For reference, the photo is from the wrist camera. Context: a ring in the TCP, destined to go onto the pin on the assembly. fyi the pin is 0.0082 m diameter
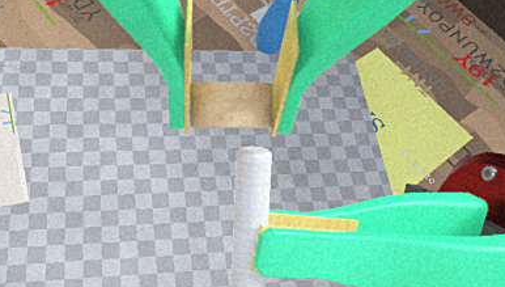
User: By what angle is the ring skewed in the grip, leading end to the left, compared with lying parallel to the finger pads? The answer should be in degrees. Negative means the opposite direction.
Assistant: -3
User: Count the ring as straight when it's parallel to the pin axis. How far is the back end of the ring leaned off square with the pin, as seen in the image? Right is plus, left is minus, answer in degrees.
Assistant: -2°
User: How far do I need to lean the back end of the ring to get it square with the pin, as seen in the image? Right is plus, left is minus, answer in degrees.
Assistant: 2°
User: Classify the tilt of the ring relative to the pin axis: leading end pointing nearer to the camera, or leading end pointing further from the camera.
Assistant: nearer
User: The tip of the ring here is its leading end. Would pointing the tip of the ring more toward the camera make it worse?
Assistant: Yes
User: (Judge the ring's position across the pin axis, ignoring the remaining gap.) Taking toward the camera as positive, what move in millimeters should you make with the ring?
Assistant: -2.9 mm
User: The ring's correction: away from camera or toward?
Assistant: Away from the camera.
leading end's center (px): (231, 127)
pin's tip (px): (254, 150)
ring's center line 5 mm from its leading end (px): (231, 104)
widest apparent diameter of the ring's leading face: 82 px
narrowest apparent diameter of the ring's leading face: 2 px
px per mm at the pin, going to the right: 4.3
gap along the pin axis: 5.9 mm
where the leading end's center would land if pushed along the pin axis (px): (230, 152)
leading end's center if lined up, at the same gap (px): (255, 125)
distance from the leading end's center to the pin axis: 6.1 mm
